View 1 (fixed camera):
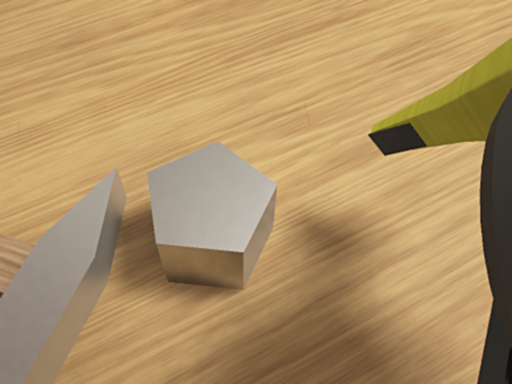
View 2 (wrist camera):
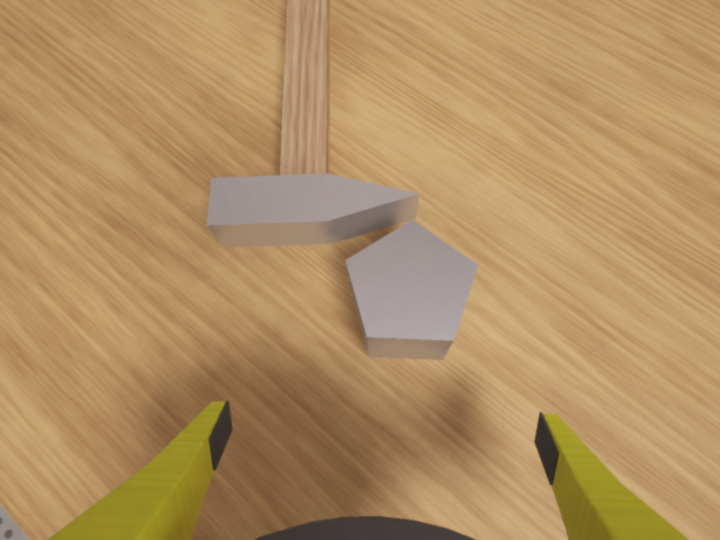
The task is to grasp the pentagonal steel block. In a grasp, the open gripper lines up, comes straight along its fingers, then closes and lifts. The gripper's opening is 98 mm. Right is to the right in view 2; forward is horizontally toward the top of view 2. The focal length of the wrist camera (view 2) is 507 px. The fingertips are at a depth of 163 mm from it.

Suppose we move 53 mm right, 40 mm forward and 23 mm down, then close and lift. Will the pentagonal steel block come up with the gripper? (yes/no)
no

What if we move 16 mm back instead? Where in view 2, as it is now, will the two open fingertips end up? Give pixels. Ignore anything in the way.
(227, 467) and (544, 481)

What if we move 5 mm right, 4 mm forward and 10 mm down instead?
(254, 405) and (542, 416)

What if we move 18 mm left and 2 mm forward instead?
(177, 408) and (479, 420)

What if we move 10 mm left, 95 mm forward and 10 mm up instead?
(221, 152) and (485, 155)
